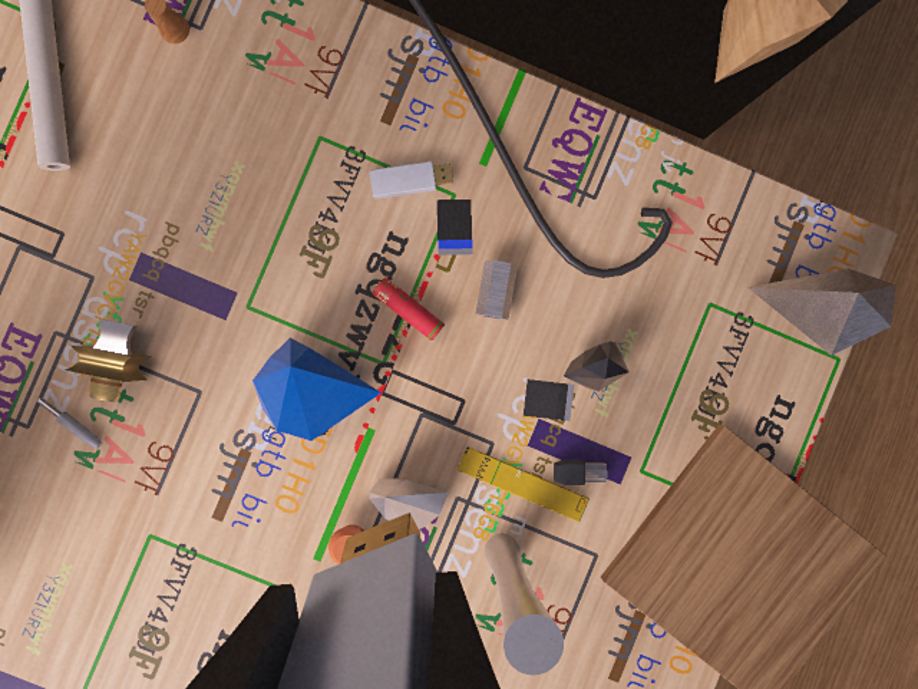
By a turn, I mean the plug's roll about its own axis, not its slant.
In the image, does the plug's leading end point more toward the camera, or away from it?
away
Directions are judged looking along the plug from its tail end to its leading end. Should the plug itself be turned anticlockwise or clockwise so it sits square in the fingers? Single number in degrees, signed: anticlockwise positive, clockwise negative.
-18.6
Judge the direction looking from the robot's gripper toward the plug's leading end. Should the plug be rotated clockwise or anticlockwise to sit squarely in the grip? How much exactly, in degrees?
clockwise, 18.6 degrees
